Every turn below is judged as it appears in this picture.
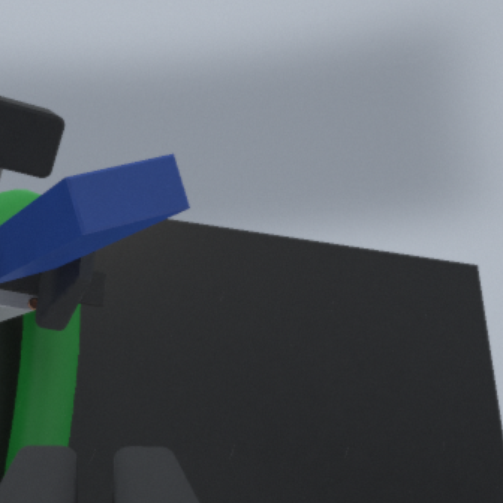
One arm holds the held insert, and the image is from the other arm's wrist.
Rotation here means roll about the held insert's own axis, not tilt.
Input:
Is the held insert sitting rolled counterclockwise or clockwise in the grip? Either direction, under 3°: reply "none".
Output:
counterclockwise
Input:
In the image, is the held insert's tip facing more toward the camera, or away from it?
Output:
toward
